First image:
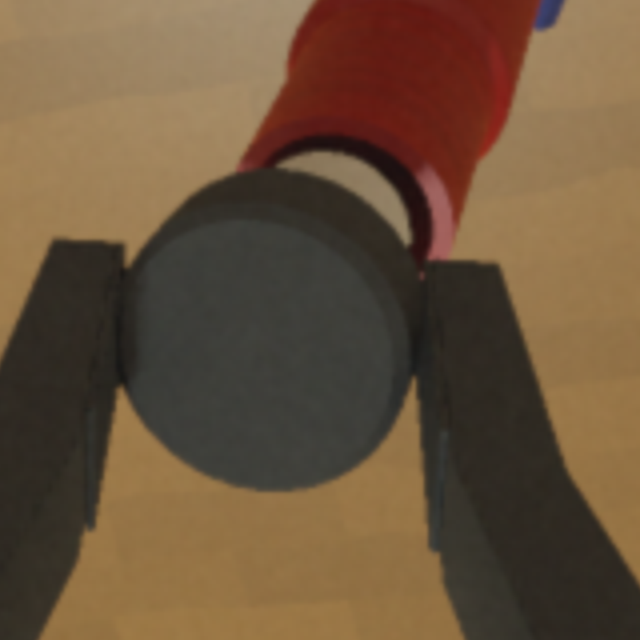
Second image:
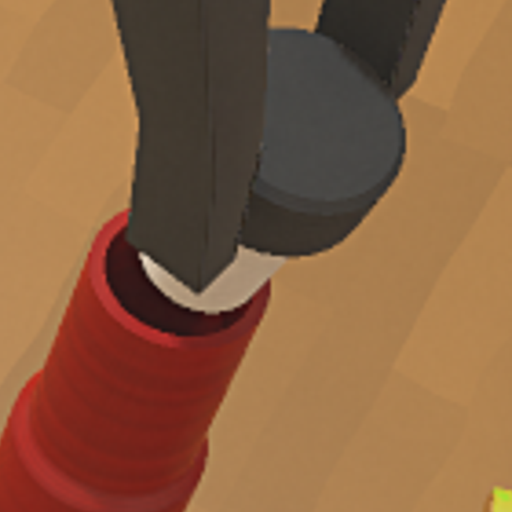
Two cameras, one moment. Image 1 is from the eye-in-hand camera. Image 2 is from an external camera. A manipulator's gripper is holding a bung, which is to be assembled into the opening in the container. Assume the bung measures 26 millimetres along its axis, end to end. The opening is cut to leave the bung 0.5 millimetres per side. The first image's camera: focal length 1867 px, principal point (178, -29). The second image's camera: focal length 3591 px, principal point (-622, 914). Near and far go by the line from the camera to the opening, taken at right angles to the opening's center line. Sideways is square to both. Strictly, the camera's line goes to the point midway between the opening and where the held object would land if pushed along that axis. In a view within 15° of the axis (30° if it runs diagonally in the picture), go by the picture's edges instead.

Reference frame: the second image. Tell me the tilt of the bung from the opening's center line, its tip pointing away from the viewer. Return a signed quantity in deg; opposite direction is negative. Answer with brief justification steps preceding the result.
Tip at (201, 254)
20 mm back along its center line: (281, 149)
If it were straight, that would be at (256, 128)
The difference has a component of 9.1 px toward the viewer
At about 7.76 px/mm, that's 9.1 / 7.76 = 1.2 mm
Its rear end leans asin(1.2 / 20) = 3° that way, so its tip points away from the viewer
Final answer: 3
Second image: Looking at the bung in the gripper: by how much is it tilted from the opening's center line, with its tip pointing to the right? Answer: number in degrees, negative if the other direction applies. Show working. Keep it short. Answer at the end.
Tip at (201, 254)
20 mm back along its center line: (281, 149)
If it were straight, that would be at (256, 128)
The difference has a component of 30.7 px to the right
At about 10.29 px/mm, that's 30.7 / 10.29 = 3.0 mm
Its rear end leans asin(3.0 / 20) = 9° that way, so its tip points to the left
Final answer: -9
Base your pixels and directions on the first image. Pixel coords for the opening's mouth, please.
(338, 220)
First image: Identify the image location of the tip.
(327, 231)
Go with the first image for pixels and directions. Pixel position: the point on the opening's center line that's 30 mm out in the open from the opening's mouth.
(253, 419)
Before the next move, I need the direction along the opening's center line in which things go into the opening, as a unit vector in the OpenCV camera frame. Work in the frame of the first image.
[0.27, -0.34, 0.90]
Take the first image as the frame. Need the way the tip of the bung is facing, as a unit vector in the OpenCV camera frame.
[0.26, -0.18, 0.95]
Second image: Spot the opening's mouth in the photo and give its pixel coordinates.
(179, 274)
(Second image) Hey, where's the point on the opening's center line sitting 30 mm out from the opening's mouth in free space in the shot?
(262, 83)
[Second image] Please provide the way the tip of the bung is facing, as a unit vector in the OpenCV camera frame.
[-0.18, 0.35, 0.92]
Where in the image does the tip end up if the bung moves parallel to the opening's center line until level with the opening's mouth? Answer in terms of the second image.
(189, 281)
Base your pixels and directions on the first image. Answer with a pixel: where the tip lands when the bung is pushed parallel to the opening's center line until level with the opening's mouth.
(338, 207)
